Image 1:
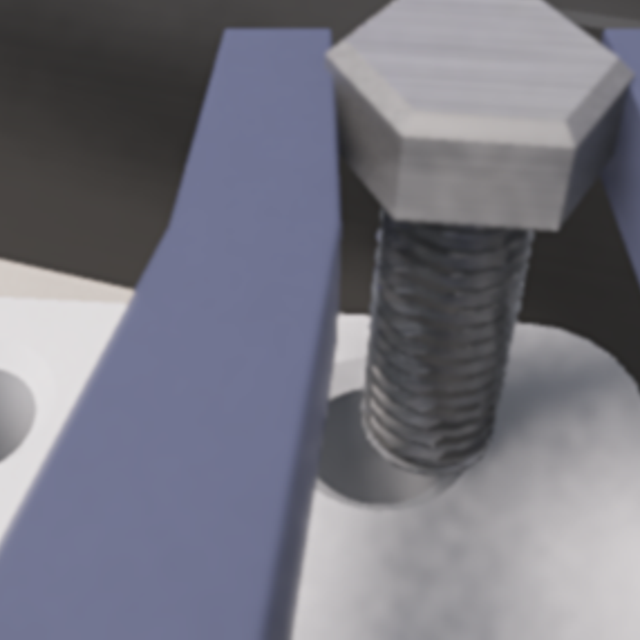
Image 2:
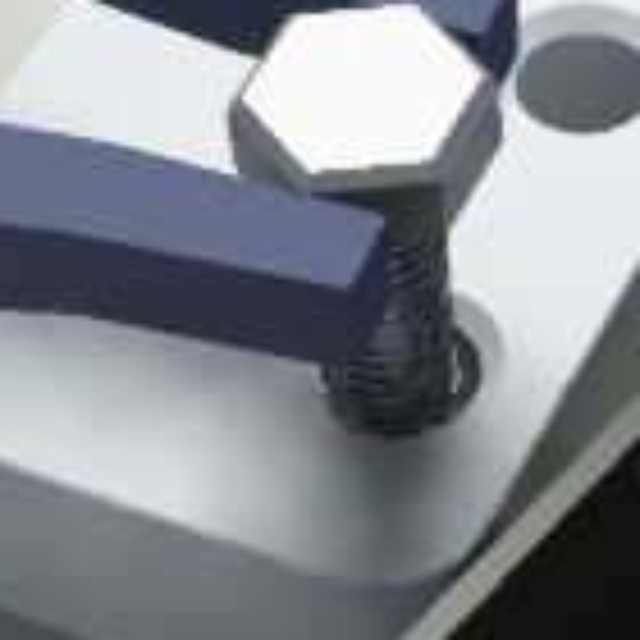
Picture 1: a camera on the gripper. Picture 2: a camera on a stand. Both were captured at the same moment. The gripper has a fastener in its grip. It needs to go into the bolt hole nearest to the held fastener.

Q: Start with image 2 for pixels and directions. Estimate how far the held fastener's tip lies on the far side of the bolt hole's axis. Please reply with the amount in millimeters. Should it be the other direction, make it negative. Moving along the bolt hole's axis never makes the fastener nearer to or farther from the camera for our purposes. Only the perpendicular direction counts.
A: -4.1
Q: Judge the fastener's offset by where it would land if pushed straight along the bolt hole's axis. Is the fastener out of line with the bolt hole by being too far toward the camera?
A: Yes
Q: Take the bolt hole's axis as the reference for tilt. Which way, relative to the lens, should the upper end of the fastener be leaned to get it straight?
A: Away from the lens
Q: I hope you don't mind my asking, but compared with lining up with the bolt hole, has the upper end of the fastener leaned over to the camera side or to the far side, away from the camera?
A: Camera side
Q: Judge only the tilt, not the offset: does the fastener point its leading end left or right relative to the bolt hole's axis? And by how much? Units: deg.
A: right, 1 degree
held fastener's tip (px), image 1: (426, 424)
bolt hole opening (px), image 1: (377, 428)
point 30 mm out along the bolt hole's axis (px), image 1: (393, 159)
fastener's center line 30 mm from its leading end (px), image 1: (466, 153)
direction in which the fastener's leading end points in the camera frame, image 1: [-0.03, 0.83, 0.56]
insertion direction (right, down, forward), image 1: [0.00, 0.82, 0.57]
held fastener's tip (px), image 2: (390, 390)
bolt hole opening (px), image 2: (407, 356)
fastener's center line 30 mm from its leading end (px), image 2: (369, 162)
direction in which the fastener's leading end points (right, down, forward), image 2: [0.02, 0.58, 0.81]
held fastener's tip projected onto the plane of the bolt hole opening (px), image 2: (391, 393)
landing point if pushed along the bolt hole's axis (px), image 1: (426, 426)
